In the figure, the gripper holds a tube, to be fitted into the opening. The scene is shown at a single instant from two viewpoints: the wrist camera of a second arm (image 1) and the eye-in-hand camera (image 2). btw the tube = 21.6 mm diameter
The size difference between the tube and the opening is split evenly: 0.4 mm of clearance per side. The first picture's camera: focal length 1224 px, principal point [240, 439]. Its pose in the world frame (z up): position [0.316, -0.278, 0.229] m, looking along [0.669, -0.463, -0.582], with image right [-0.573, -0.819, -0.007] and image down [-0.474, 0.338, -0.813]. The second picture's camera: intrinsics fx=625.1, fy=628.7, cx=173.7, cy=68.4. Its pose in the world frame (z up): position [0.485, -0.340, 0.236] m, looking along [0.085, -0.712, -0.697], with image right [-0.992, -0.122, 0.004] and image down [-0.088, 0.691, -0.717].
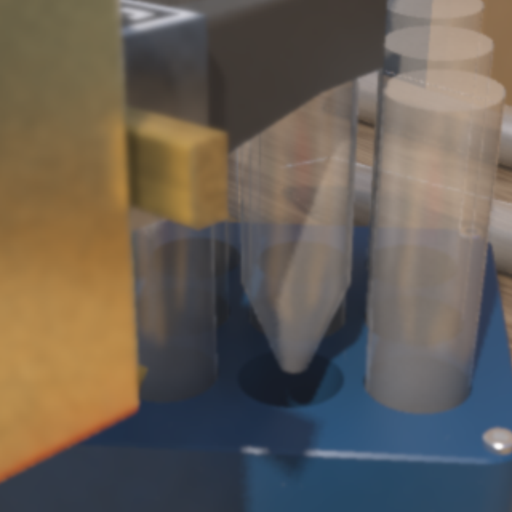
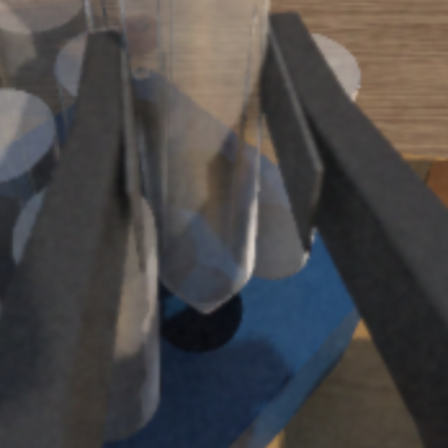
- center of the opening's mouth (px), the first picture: [290, 378]
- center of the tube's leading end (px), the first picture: [293, 366]
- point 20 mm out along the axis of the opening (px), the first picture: [292, 294]
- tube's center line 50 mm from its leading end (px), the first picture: [298, 126]
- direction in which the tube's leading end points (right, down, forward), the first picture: [0.00, 0.86, 0.52]
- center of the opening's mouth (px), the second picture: [196, 305]
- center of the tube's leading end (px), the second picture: [205, 302]
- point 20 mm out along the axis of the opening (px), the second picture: [199, 264]
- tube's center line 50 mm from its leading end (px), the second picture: [200, 162]
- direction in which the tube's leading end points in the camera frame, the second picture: [0.05, 0.75, 0.65]
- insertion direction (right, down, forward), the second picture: [0.00, 0.72, 0.70]
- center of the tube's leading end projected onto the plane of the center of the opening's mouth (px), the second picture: [204, 310]
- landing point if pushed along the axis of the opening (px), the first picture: [293, 383]

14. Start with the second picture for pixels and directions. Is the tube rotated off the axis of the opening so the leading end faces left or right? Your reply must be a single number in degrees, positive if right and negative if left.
3.5

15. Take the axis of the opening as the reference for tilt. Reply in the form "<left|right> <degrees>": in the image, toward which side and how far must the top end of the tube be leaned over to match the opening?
right 3.5

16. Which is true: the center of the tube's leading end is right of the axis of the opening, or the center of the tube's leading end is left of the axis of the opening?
right

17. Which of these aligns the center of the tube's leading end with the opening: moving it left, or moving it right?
left

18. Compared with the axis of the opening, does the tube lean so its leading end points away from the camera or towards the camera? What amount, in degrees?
towards, 2.8°

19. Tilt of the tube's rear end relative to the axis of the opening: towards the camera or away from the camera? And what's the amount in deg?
away, 2.8°

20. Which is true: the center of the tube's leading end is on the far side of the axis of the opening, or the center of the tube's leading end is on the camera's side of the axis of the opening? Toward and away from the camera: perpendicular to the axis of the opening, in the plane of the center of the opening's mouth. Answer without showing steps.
camera's side
